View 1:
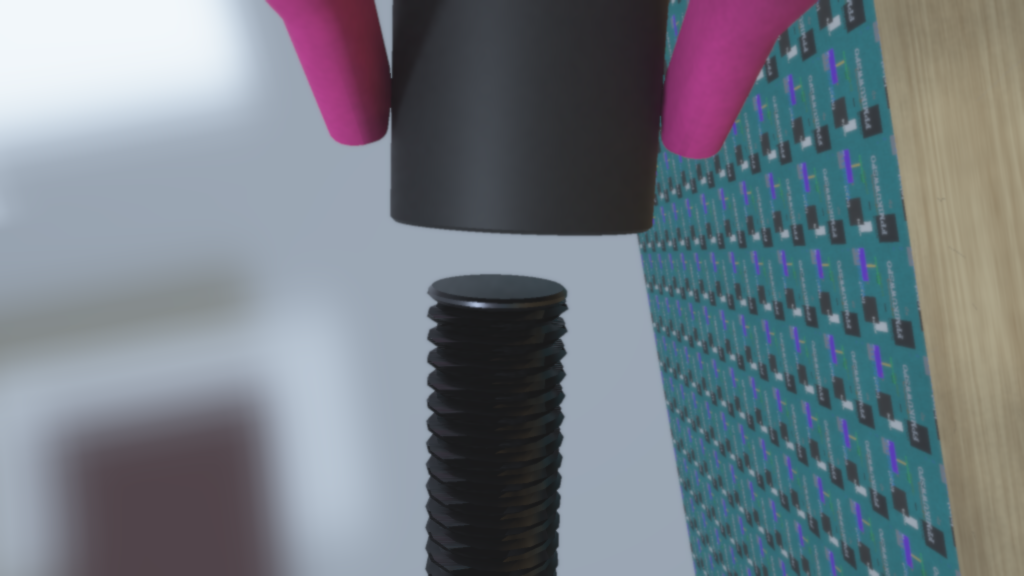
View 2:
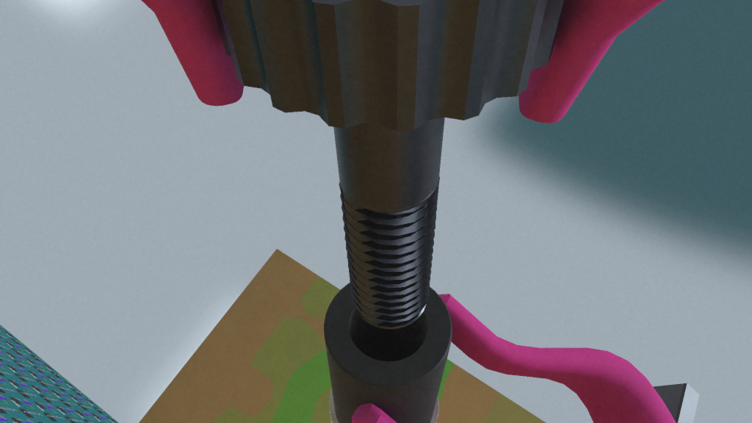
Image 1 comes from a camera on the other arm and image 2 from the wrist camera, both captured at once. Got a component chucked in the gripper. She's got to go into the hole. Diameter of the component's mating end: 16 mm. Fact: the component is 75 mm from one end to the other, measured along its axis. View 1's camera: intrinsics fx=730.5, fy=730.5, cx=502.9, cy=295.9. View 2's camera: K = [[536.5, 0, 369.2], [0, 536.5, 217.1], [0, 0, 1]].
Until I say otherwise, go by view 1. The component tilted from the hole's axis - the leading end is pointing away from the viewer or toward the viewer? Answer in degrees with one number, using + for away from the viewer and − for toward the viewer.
-2

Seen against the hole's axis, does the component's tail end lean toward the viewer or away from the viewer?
Away

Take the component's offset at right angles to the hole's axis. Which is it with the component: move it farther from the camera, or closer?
Move it closer to the camera, 1.1 mm.

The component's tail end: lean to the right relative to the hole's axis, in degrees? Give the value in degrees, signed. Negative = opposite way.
1
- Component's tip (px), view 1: [497, 285]
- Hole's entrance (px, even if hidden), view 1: [520, 223]
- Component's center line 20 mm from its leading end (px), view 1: [494, 455]
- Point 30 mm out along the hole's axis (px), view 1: [509, 487]
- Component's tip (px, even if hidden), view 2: [389, 297]
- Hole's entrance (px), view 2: [388, 324]
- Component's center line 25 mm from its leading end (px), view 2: [389, 221]
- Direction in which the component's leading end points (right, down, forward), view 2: [0.03, 0.64, 0.77]
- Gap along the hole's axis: 6.9 mm
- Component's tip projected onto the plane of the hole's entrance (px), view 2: [389, 314]
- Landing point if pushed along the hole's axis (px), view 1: [500, 222]

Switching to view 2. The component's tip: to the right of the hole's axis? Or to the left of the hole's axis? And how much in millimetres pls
0.1 mm right
